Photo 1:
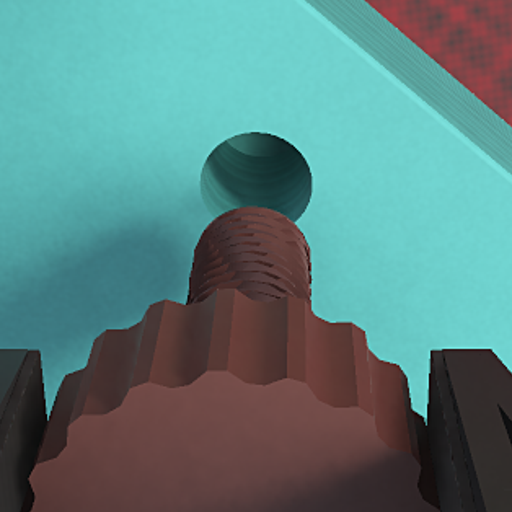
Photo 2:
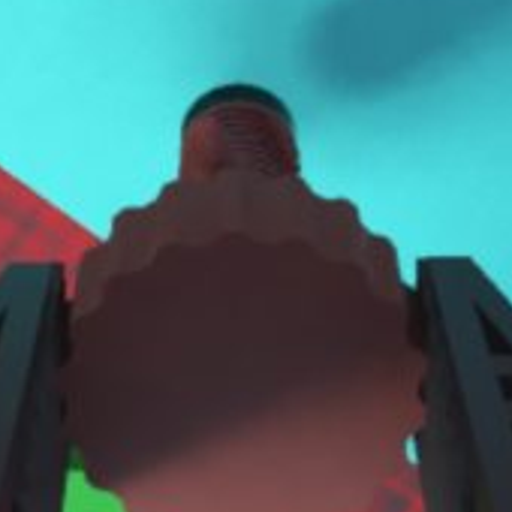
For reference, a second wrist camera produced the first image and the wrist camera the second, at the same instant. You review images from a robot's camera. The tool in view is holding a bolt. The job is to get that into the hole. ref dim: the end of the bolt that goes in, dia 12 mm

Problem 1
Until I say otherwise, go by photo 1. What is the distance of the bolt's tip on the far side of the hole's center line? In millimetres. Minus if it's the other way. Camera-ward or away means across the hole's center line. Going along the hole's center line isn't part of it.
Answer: 3.2

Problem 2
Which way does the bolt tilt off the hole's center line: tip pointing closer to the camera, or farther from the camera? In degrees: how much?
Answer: 0°
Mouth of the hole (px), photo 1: (256, 185)
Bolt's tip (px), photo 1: (252, 256)
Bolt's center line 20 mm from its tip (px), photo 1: (245, 359)
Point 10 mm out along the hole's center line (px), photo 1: (253, 223)
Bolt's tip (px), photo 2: (239, 154)
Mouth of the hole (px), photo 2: (238, 137)
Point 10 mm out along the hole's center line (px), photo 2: (239, 178)
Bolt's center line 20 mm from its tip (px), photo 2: (240, 247)
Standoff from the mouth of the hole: 11.2 mm
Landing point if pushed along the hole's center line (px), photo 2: (238, 109)
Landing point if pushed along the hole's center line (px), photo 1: (256, 211)

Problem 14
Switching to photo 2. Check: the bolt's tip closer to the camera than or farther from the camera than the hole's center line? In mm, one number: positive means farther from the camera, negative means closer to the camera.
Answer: -3.2

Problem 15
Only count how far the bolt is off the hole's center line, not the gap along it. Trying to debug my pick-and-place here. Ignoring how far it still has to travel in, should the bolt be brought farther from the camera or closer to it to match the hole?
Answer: Farther
